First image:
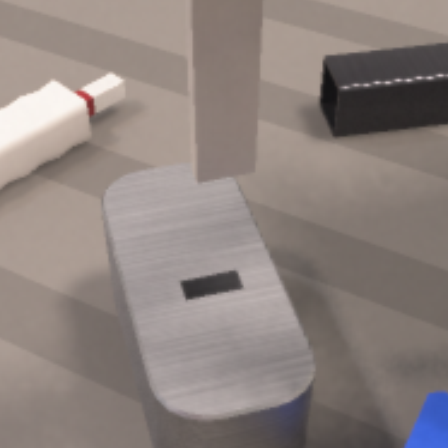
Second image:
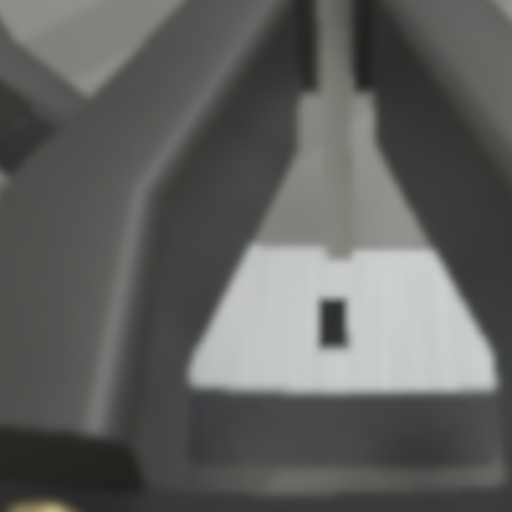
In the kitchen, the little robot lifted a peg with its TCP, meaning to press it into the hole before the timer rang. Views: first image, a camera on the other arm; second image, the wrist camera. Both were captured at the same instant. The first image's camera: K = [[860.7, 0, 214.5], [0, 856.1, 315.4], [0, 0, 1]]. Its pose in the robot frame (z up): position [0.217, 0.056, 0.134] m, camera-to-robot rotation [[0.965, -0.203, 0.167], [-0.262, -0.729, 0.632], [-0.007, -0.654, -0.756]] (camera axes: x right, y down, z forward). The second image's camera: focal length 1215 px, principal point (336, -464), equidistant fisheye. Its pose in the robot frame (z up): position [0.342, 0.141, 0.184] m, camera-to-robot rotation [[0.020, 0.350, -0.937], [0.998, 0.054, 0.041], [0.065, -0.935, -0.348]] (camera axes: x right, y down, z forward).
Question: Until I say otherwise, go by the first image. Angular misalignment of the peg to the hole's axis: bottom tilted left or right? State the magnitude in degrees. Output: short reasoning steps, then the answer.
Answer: Bottom at (223, 173)
20 mm back along its center line: (223, 62)
If it were straight, that would be at (223, 54)
The difference has a component of 0.1 px right
At about 7.68 px/mm, that's 0.1 / 7.68 = 0.0 mm
Its back end leans asin(0.0 / 20) = 0° that way
So: 0°
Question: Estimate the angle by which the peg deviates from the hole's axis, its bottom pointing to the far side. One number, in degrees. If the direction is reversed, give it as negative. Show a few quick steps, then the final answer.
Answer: Bottom at (223, 173)
20 mm back along its center line: (223, 62)
If it were straight, that would be at (223, 54)
The difference has a component of 6.9 px to the near side
At about 4.28 px/mm, that's 6.9 / 4.28 = 1.6 mm
Its back end leans asin(1.6 / 20) = 5° that way, so its bottom points to the far side
So: 5
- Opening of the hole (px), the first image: (211, 284)
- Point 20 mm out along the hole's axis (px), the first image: (210, 196)
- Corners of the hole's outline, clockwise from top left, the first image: (179, 281), (236, 269), (244, 288), (186, 300)
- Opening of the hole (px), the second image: (333, 323)
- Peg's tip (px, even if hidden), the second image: (339, 237)
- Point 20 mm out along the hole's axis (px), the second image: (342, 246)
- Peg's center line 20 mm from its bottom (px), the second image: (337, 138)
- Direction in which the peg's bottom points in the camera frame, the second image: [0.01, 0.94, 0.33]
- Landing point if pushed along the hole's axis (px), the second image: (327, 333)
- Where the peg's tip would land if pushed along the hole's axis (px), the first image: (223, 286)
